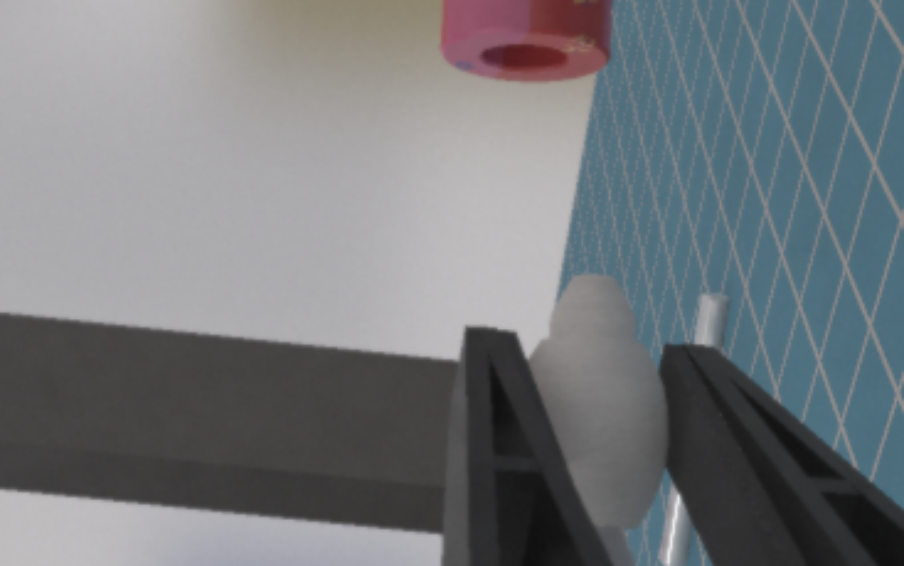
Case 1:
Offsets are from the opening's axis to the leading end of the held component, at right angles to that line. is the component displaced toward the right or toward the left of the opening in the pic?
toward the right
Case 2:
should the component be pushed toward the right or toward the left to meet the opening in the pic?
toward the left
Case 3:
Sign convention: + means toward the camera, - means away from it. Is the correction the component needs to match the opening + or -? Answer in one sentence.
The correction is -.
